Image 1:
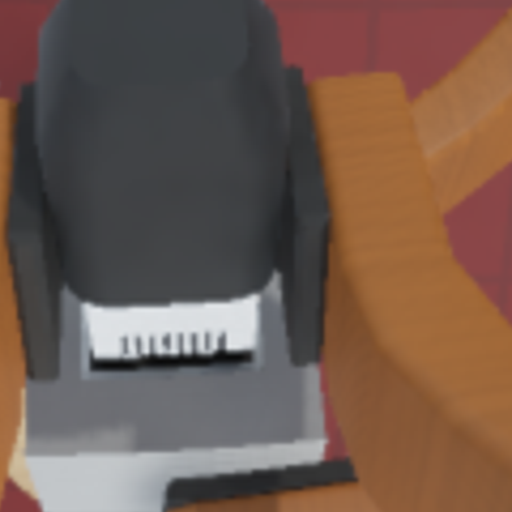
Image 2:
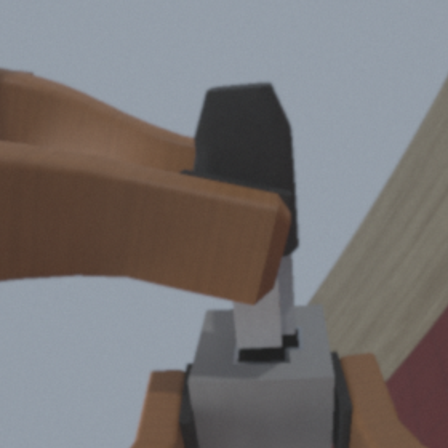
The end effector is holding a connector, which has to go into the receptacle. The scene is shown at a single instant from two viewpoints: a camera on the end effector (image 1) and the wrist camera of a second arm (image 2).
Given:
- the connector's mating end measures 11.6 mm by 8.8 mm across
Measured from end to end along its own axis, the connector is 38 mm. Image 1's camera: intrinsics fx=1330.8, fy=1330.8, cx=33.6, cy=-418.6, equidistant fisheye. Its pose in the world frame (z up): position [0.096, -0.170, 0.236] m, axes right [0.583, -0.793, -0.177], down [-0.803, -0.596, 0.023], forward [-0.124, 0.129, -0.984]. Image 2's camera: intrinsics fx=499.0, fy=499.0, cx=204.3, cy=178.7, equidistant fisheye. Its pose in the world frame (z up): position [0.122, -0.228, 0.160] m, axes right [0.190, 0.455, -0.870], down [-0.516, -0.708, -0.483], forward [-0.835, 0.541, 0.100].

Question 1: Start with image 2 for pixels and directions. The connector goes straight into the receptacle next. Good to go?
Yes. It's lined up and straight, so guide it straight in.
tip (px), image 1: (172, 315)
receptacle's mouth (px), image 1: (170, 326)
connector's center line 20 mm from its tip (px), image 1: (166, 186)
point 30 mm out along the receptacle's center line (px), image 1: (159, 118)
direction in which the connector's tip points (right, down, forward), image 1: [0.10, 0.83, 0.55]
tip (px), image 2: (260, 328)
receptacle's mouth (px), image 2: (262, 340)
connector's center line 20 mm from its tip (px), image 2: (251, 209)
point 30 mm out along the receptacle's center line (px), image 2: (248, 158)
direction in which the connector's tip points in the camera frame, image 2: [0.11, 0.96, 0.24]
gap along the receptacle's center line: 2.4 mm
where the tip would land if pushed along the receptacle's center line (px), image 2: (261, 340)
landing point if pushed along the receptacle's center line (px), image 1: (172, 328)
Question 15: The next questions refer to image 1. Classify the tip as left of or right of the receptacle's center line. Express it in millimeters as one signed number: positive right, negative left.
0.2
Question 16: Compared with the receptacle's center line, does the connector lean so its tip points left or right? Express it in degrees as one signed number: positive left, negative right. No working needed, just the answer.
0
